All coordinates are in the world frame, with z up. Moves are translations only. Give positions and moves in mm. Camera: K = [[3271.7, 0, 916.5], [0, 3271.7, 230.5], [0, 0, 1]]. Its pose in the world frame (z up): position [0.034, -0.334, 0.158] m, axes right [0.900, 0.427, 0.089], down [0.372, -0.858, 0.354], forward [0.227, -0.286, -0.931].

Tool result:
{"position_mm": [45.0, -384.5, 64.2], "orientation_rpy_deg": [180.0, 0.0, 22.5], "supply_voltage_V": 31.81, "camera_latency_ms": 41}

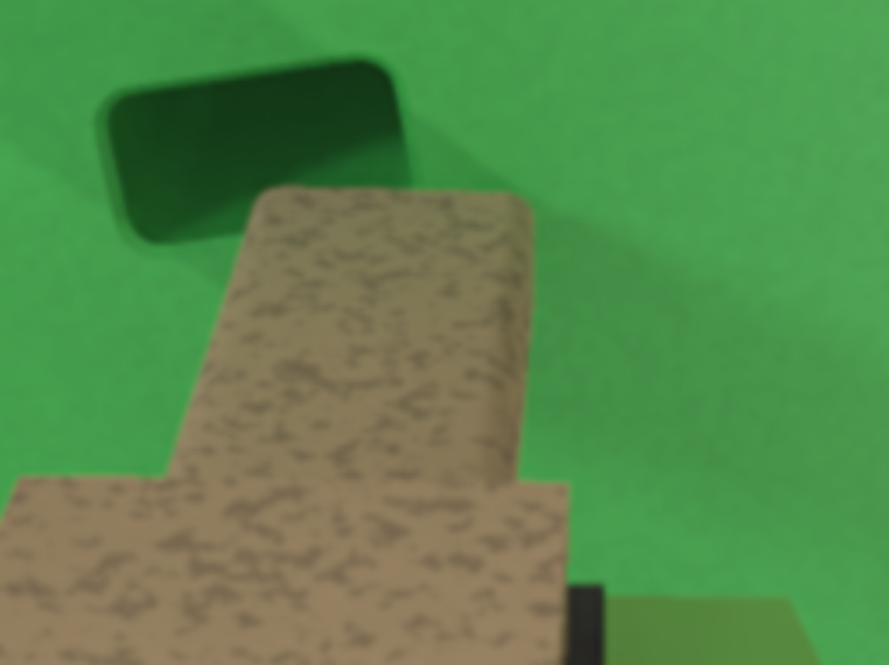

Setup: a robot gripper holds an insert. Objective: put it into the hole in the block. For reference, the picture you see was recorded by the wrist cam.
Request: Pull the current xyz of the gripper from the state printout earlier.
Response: [45.0, -384.5, 64.2]
